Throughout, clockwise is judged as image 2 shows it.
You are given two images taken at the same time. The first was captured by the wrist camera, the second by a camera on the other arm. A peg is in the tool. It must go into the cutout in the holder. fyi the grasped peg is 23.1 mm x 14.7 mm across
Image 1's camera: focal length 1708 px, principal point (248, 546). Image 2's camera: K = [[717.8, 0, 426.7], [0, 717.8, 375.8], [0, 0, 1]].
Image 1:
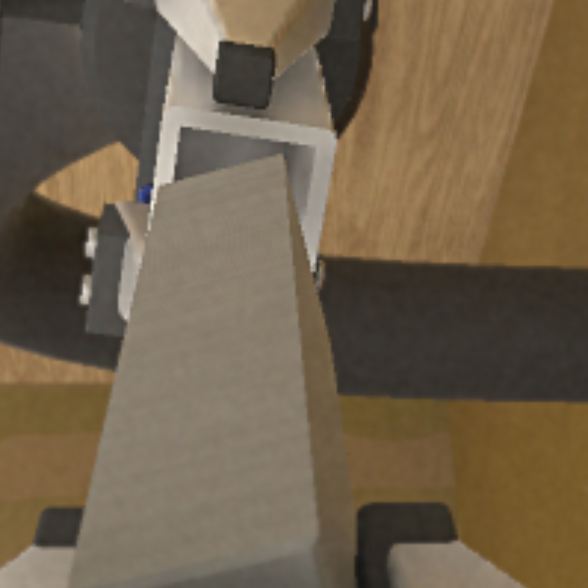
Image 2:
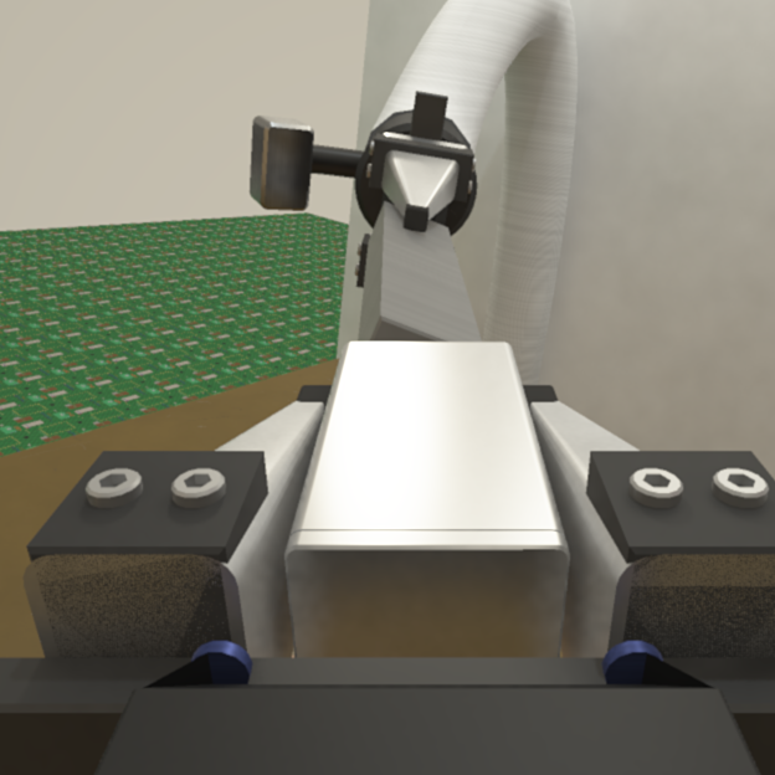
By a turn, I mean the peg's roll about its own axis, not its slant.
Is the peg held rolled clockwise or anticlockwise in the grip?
Clockwise
